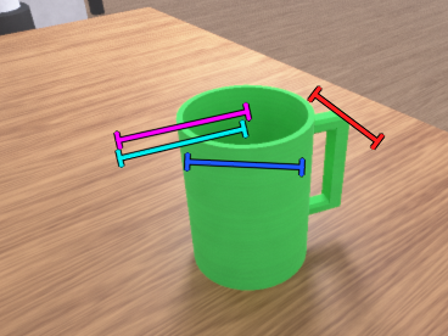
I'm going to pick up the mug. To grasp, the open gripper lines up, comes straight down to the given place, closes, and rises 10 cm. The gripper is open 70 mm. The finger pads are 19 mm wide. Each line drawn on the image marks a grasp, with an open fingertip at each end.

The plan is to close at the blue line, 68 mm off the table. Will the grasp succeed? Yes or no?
No
